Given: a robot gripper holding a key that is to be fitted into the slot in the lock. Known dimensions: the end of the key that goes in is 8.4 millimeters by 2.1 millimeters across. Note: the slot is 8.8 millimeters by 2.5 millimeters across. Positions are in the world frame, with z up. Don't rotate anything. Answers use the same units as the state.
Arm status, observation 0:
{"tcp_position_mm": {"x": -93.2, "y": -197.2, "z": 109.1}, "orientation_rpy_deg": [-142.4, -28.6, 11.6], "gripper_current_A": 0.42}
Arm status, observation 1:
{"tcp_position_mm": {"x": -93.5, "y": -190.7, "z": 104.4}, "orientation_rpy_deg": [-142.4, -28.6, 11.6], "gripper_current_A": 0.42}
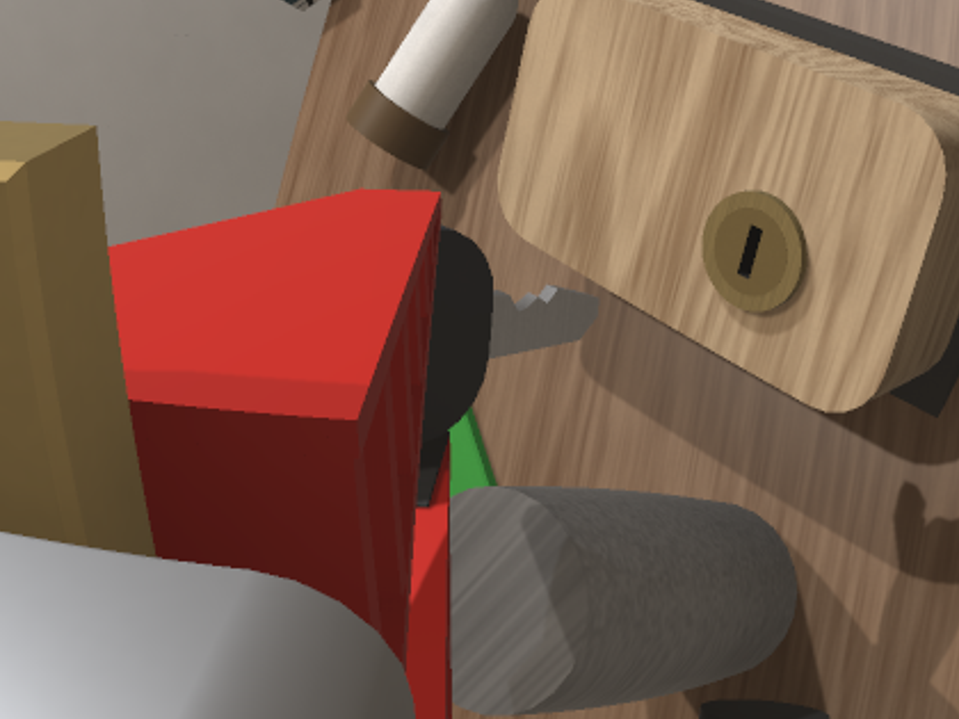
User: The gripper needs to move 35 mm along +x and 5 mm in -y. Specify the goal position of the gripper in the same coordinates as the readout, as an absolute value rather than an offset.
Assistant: {"x": -58.5, "y": -195.7, "z": 104.4}
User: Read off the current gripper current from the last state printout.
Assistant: 0.42 A
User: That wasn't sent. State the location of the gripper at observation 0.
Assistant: {"x": -93.2, "y": -197.2, "z": 109.1}
